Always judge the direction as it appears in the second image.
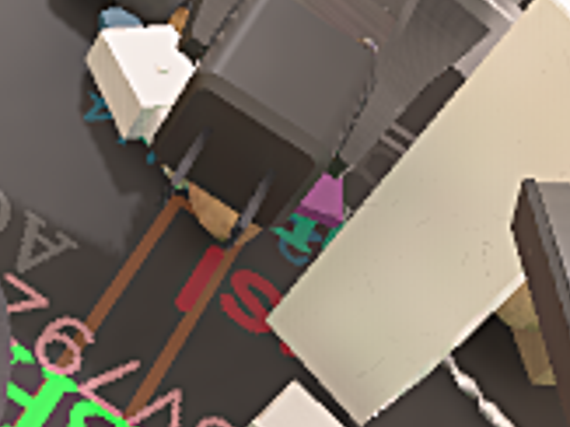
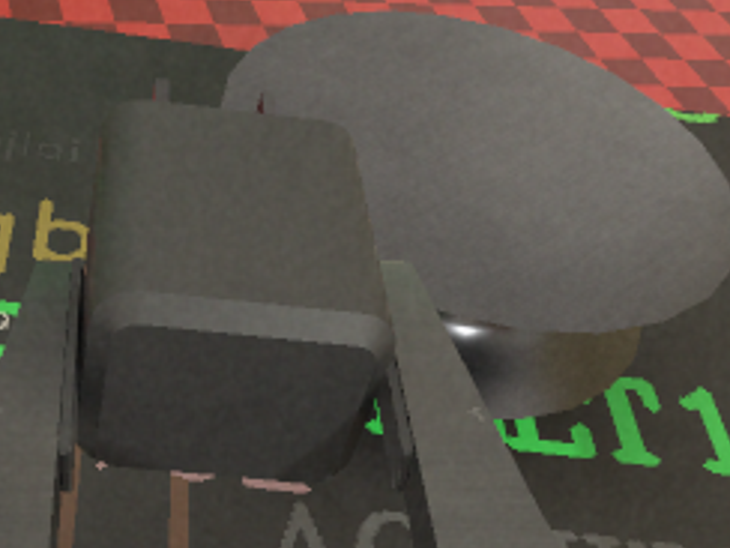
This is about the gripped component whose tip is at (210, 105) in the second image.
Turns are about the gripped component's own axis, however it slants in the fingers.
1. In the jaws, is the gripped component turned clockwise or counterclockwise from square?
Clockwise
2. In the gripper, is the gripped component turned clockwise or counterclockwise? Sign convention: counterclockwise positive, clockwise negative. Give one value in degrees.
-8
